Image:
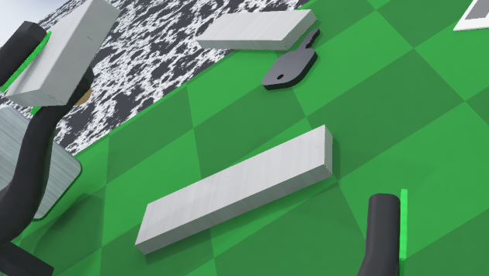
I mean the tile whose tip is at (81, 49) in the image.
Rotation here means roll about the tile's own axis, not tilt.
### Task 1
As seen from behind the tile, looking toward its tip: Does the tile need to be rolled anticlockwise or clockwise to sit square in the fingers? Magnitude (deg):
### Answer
anticlockwise, 8°
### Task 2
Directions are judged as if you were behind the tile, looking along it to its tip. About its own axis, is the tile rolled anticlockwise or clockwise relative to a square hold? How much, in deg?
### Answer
clockwise, 8°
